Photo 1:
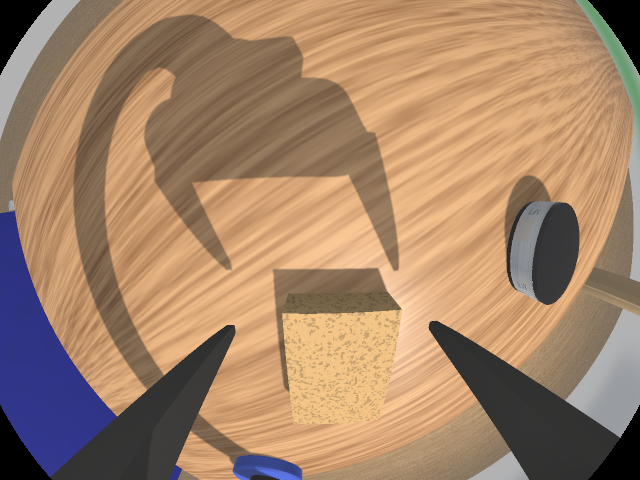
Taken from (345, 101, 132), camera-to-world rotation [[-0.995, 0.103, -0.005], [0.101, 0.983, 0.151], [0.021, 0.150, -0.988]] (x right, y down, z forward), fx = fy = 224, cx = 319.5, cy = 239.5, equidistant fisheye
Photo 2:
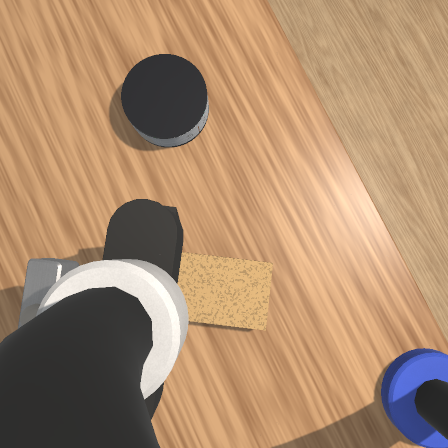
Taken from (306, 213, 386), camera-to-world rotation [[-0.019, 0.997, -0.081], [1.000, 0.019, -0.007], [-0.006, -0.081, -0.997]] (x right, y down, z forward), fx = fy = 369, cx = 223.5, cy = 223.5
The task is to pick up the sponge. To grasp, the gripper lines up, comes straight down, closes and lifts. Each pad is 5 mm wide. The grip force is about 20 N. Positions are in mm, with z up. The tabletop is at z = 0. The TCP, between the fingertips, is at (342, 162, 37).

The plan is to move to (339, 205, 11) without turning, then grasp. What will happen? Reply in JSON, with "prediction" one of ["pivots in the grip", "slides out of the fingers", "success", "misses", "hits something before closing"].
{"prediction": "success"}

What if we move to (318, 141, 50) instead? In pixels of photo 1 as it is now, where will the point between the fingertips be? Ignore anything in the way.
(391, 297)
